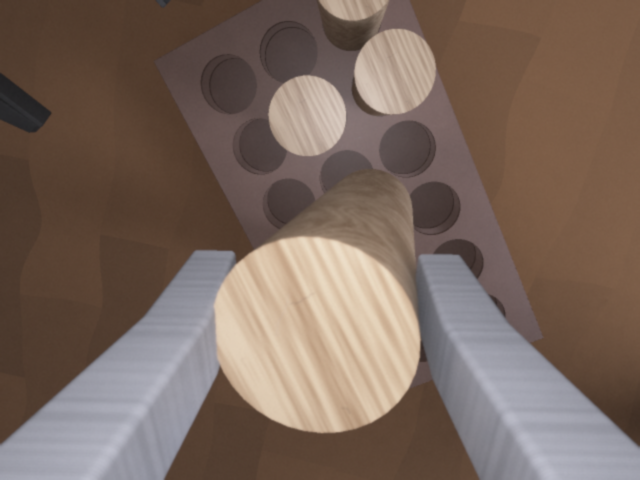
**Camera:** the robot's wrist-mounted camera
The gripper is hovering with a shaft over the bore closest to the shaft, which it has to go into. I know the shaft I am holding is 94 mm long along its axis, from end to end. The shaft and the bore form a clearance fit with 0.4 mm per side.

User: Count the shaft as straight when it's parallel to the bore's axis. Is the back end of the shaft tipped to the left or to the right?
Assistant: left
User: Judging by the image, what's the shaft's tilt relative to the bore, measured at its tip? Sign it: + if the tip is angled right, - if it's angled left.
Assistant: 7°
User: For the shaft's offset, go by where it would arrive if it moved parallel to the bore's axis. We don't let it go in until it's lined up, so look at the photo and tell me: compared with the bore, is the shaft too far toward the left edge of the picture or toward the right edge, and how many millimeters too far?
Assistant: Toward the right edge, 7.4 mm
